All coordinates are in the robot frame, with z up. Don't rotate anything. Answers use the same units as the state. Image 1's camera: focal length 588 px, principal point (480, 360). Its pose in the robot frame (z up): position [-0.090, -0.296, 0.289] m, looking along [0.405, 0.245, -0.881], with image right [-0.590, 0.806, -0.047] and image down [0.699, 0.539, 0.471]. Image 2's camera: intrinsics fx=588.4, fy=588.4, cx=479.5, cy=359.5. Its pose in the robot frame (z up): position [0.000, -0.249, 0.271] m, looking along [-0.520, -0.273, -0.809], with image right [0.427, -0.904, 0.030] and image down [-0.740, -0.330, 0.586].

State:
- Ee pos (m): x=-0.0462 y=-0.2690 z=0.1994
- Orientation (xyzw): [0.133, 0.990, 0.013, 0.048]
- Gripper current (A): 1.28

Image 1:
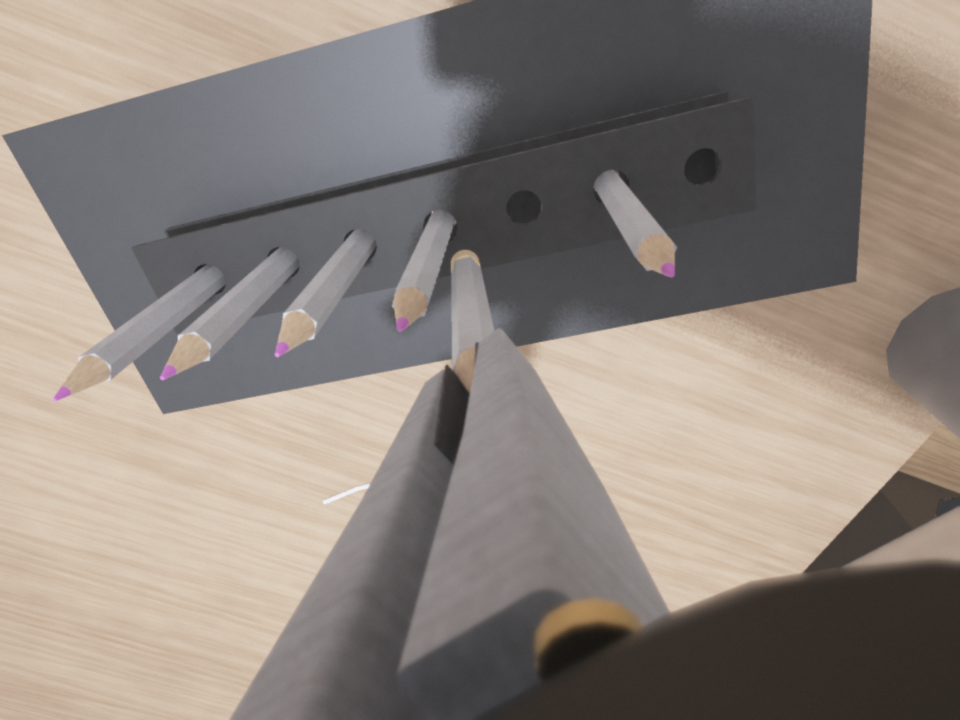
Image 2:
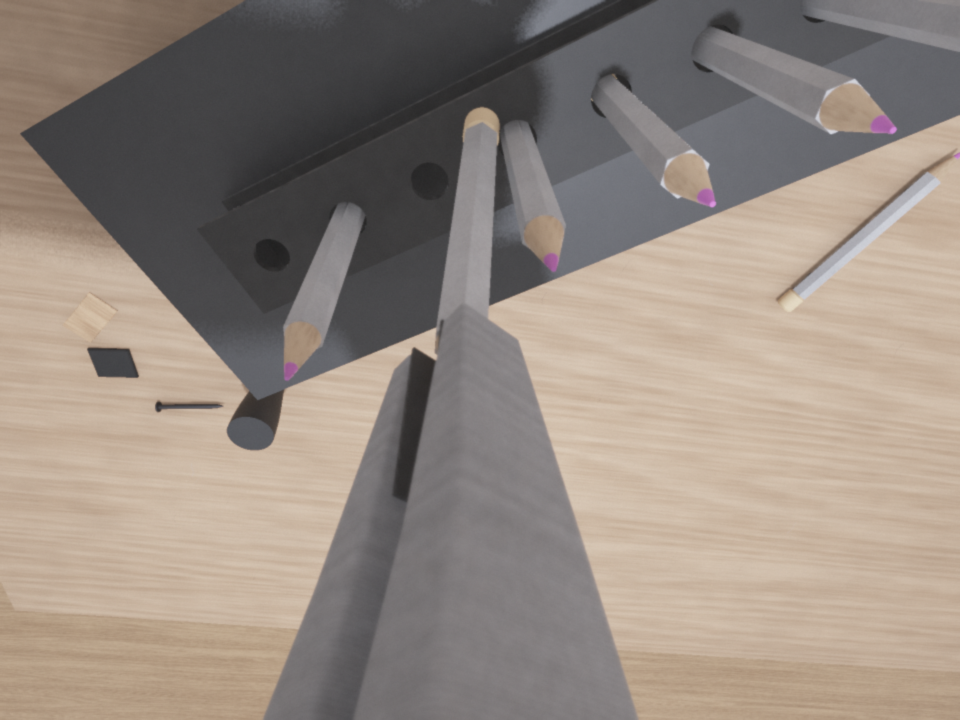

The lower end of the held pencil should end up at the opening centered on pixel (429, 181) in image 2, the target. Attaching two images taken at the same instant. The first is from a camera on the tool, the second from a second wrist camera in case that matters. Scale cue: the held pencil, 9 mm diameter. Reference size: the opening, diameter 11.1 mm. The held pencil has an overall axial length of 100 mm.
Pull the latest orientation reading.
[0.133, 0.990, 0.013, 0.048]
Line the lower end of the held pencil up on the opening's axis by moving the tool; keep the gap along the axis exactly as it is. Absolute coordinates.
x=-0.0691 y=-0.2634 z=0.1994
